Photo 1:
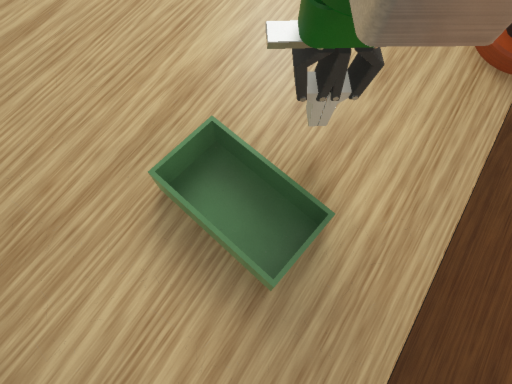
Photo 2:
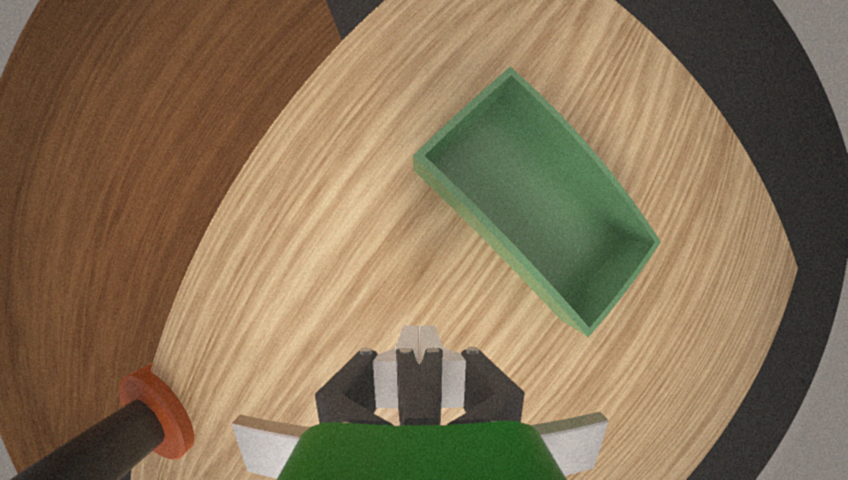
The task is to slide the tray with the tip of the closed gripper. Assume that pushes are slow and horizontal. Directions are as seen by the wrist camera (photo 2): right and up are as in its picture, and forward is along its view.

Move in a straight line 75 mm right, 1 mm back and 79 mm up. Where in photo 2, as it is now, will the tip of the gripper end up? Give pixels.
(561, 192)

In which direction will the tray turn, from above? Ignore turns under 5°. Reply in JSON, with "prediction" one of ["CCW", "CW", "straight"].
{"prediction": "straight"}
